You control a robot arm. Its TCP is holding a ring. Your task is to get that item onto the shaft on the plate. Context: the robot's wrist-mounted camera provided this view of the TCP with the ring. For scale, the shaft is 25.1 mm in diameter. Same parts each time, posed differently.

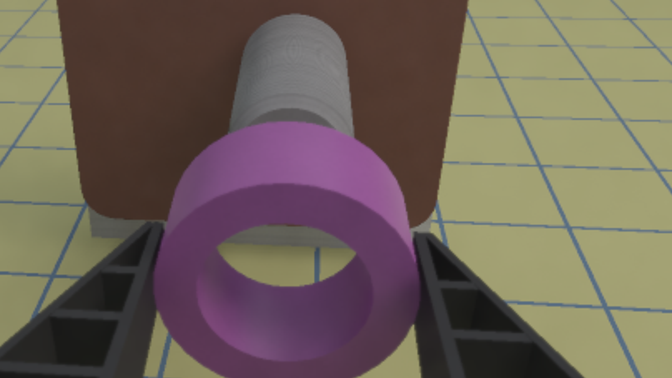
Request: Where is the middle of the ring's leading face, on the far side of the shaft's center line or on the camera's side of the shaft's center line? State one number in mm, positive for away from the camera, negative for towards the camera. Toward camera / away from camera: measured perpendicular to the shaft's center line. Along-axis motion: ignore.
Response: 0.5
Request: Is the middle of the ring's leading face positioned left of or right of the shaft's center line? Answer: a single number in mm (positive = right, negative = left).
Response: 0.0
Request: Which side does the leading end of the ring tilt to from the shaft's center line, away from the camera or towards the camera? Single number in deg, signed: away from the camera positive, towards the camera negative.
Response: 0
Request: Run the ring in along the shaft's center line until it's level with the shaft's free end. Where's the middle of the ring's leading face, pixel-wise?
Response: [289, 159]
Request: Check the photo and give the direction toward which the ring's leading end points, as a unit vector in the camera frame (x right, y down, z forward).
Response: [0.12, -0.54, 0.83]
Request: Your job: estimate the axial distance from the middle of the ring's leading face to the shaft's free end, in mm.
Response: 22.8

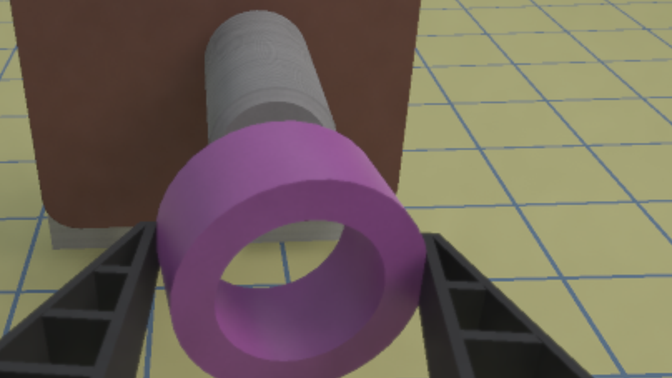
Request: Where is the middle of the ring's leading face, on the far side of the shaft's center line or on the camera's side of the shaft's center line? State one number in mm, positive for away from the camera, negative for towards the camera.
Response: 1.2
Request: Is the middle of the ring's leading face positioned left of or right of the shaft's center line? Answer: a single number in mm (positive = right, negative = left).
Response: -3.0
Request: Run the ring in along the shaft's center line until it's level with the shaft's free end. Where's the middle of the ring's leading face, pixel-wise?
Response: [259, 159]
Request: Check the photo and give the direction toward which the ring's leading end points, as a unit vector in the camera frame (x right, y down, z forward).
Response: [-0.16, -0.52, 0.84]
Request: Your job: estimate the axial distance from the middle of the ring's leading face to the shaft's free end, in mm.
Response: 23.3

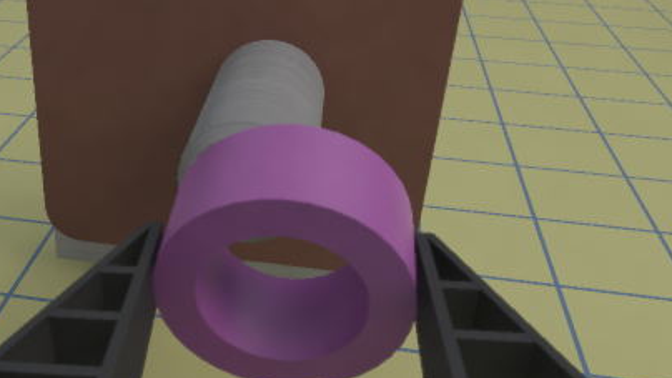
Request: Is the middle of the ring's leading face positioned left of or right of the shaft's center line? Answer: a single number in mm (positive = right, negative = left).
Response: 9.2
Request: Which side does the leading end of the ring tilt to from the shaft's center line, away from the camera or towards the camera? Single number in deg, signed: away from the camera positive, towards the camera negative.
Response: -8
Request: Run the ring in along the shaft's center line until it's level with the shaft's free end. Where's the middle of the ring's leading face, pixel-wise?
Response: [295, 195]
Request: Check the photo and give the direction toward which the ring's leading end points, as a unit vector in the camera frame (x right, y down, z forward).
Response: [0.17, -0.63, 0.76]
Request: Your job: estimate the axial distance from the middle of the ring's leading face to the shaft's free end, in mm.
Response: 9.1

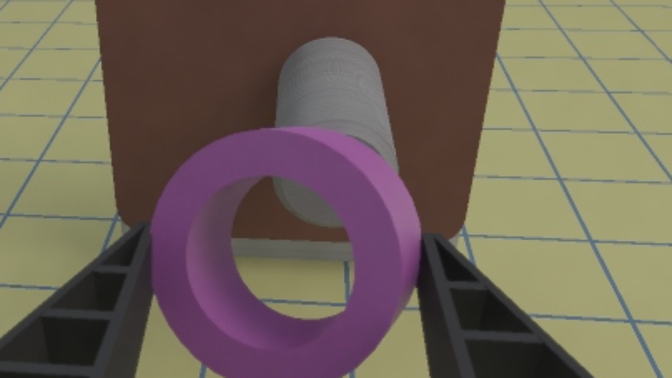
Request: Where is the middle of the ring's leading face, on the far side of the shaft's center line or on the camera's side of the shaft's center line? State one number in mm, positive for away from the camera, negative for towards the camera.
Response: -3.5
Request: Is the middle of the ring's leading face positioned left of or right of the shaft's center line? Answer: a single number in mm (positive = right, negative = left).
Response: -6.1
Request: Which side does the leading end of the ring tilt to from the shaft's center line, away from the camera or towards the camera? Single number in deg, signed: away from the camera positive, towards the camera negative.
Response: 26
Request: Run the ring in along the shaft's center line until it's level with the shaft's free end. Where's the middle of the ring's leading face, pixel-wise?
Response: [303, 166]
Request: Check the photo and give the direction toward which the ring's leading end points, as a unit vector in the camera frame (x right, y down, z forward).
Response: [0.41, -0.12, 0.90]
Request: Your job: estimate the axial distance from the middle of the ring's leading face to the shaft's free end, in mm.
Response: 26.4

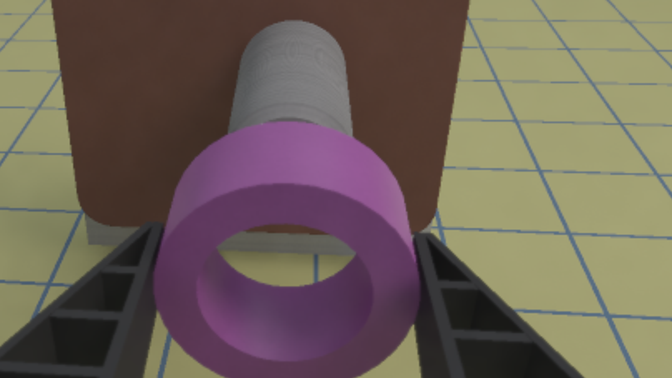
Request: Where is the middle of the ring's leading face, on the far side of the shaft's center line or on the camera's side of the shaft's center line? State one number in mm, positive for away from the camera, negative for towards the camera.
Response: 0.0
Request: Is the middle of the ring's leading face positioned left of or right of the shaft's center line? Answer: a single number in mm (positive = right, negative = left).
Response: 0.0
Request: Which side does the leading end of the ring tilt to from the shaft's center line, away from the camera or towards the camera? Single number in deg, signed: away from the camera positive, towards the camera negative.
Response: 0
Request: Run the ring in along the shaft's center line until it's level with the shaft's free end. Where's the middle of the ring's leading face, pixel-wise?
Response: [288, 167]
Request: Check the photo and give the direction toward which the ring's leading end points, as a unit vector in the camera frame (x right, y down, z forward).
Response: [0.12, -0.54, 0.83]
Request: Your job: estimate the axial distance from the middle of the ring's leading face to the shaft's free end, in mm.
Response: 19.8

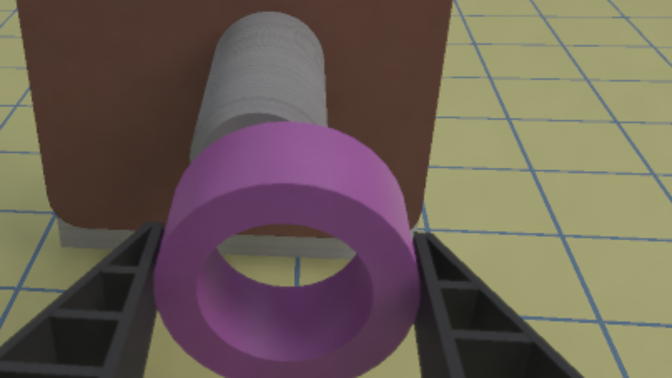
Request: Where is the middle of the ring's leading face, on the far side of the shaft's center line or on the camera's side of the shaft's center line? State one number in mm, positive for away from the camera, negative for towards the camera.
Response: 4.8
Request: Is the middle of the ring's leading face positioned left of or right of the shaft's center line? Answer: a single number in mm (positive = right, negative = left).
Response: 5.6
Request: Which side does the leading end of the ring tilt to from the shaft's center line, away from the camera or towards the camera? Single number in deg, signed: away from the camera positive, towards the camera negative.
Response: 0
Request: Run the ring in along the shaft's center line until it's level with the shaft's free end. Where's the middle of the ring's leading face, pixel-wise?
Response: [287, 191]
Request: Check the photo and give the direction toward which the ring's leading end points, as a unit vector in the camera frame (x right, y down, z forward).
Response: [0.12, -0.54, 0.83]
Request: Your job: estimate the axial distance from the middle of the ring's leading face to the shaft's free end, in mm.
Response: 11.1

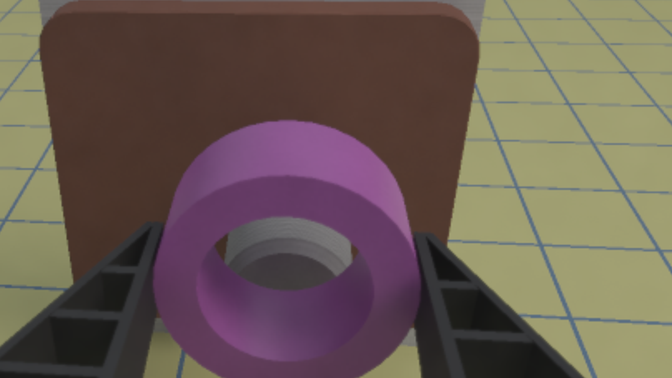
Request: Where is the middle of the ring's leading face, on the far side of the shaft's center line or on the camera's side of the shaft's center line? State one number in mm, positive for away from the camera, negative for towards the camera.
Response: -19.2
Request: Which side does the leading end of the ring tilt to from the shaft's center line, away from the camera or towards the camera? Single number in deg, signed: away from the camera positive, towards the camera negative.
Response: 3
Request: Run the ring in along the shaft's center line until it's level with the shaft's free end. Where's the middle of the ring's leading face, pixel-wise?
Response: [287, 212]
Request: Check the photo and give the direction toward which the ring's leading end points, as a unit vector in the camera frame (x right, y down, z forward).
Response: [0.12, -0.50, 0.86]
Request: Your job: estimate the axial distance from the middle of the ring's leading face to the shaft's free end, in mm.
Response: 4.6

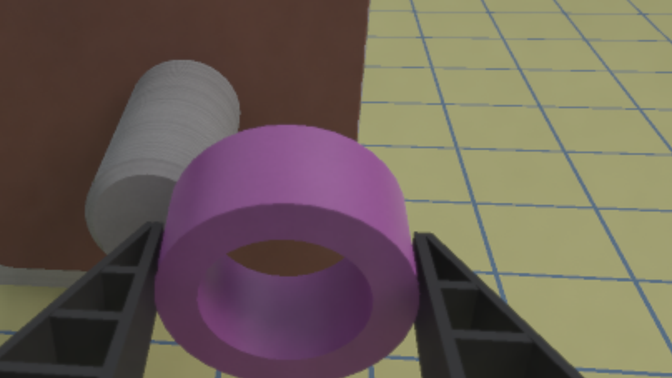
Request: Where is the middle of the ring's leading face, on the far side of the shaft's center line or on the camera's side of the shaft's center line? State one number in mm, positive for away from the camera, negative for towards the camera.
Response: -7.4
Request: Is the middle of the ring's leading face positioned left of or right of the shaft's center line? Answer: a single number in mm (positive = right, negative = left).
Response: 22.7
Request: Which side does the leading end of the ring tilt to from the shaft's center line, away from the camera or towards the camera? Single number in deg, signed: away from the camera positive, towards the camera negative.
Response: -7
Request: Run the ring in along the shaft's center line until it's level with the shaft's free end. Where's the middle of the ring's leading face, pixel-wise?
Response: [286, 212]
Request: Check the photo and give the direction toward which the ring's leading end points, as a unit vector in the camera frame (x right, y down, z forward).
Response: [0.10, -0.65, 0.76]
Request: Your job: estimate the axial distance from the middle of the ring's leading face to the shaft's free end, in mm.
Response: 2.6
